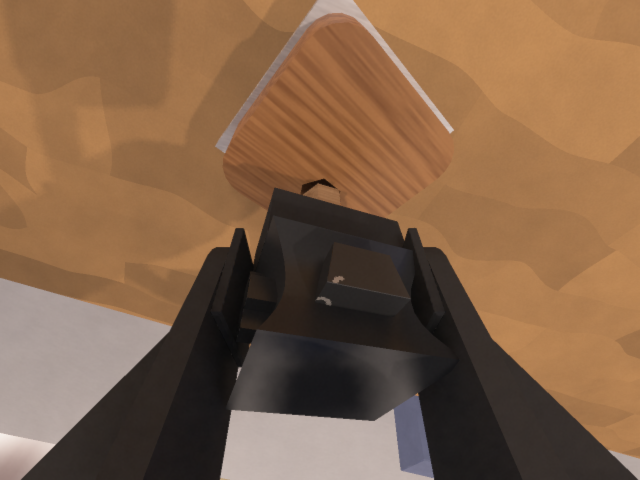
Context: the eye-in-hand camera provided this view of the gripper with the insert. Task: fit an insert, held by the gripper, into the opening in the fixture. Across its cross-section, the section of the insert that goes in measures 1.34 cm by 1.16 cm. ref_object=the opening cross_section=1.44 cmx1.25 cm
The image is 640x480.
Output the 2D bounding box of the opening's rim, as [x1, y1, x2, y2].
[298, 179, 339, 213]
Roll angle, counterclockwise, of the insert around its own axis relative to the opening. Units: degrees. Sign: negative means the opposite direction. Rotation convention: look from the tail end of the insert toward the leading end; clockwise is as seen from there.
23
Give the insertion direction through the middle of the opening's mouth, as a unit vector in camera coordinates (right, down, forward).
[-0.03, -0.69, 0.73]
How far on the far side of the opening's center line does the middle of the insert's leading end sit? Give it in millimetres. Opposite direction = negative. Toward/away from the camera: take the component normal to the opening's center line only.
-1.4
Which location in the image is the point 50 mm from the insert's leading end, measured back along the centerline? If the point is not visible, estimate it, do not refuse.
(330, 356)
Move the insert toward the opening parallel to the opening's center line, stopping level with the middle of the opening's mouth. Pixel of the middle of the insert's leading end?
(321, 193)
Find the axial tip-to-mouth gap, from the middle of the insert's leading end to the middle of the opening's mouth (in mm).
3.9 mm
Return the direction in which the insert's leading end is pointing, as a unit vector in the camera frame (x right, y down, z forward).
[-0.03, -0.69, 0.73]
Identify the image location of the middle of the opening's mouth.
(319, 197)
